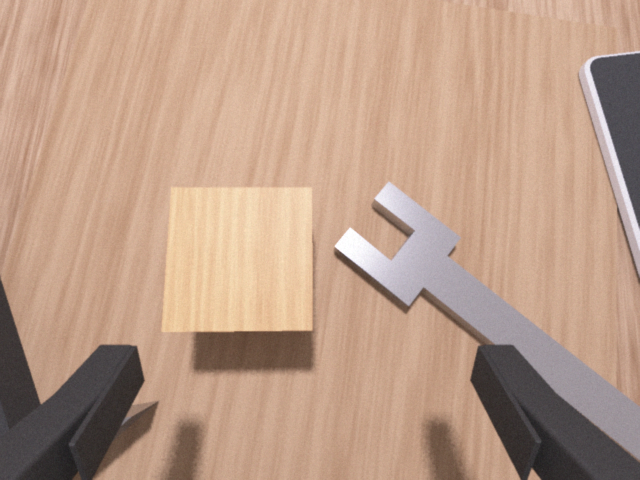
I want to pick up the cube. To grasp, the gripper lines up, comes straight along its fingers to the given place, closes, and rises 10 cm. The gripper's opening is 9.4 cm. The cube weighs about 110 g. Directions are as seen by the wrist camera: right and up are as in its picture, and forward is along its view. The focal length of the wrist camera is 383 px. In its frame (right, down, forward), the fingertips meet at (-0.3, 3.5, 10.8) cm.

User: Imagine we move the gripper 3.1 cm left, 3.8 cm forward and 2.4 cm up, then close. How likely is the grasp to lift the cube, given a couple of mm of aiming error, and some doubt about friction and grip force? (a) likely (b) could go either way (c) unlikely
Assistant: b

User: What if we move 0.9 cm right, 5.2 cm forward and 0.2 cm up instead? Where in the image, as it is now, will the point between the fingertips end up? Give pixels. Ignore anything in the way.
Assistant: (334, 317)

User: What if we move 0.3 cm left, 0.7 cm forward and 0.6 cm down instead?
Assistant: (301, 376)
